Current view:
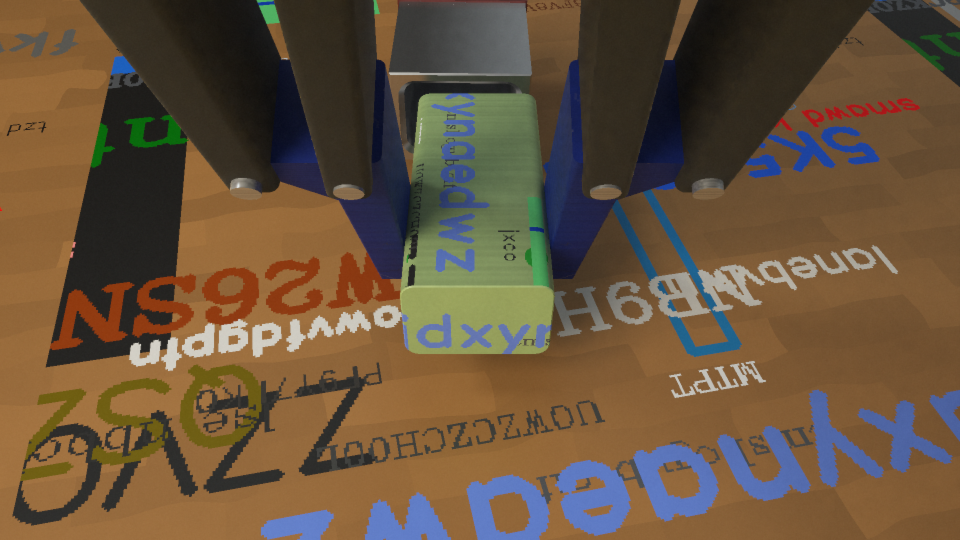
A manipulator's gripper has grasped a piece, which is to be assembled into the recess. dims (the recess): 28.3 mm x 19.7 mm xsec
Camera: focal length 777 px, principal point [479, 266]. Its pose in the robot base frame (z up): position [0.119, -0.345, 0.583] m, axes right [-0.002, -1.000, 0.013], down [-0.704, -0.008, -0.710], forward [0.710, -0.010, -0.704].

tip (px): [477, 127]
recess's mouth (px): [460, 119]
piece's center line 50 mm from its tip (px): [477, 275]
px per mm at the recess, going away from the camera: 3.3
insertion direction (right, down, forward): [0.00, -0.70, 0.71]
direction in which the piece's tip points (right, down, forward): [0.00, -0.70, 0.71]
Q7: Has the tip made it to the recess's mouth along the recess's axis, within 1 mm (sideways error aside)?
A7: no
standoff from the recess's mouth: 11 mm
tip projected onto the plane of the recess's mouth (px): [477, 100]
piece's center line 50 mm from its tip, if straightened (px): [477, 275]
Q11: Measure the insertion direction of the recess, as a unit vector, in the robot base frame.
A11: [1.00, 0.00, 0.00]
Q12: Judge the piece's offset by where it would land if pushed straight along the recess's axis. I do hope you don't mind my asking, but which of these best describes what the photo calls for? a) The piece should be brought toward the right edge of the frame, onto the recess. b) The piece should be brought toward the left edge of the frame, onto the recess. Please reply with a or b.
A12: b
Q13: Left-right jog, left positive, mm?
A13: 4 mm
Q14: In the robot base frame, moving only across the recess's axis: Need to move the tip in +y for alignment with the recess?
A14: yes
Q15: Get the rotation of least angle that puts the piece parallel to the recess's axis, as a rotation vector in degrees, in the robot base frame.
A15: [0, 0, 0]
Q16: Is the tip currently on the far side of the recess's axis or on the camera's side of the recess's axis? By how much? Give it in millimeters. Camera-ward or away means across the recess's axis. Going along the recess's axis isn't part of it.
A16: camera's side, 6 mm
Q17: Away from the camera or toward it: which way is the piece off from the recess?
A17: toward
